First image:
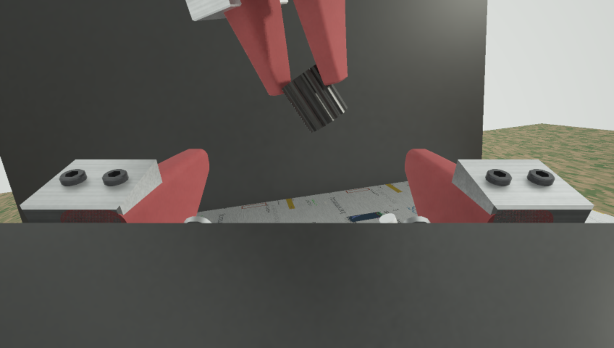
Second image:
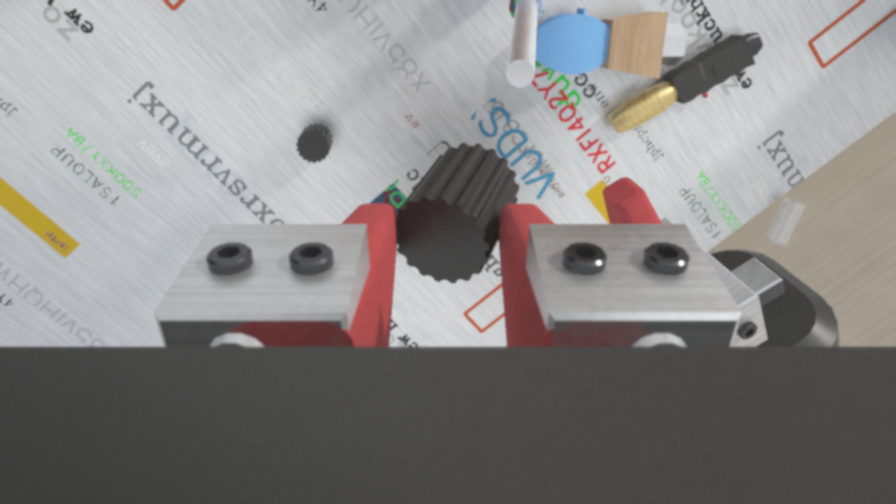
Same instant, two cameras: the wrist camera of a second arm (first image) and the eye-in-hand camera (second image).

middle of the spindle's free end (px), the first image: x=387, y=218
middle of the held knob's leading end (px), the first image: x=328, y=120
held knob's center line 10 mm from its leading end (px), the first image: x=313, y=97
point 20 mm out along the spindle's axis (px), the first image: x=371, y=176
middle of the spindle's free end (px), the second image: x=520, y=73
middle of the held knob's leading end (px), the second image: x=475, y=184
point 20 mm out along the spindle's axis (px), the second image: x=517, y=106
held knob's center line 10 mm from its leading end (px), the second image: x=457, y=212
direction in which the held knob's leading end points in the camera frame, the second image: [0.33, -0.56, 0.76]
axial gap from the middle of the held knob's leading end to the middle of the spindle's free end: 4.76 cm
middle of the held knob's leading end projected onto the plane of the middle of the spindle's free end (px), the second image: x=493, y=88
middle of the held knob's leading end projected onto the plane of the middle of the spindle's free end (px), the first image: x=370, y=224
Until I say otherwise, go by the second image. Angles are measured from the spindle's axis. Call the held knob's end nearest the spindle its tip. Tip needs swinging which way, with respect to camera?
Away from the camera.
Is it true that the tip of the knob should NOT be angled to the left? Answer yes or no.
no
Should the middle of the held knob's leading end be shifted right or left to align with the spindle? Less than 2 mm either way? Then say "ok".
right
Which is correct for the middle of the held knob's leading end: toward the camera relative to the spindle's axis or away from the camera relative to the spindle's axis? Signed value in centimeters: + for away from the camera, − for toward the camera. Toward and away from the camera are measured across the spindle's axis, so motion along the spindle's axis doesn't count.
0.43
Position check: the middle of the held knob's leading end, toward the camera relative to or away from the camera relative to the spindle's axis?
away
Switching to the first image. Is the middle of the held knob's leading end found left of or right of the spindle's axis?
left
